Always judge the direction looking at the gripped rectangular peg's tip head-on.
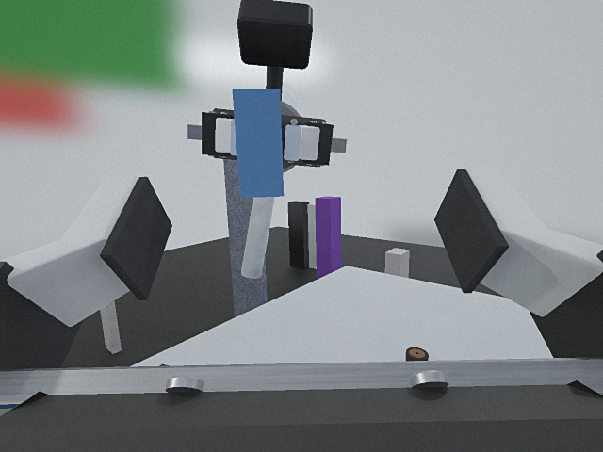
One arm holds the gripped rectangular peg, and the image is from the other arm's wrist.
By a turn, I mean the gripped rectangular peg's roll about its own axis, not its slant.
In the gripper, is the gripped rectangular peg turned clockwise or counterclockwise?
counterclockwise
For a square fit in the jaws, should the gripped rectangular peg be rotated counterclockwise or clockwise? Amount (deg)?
clockwise, 6 deg
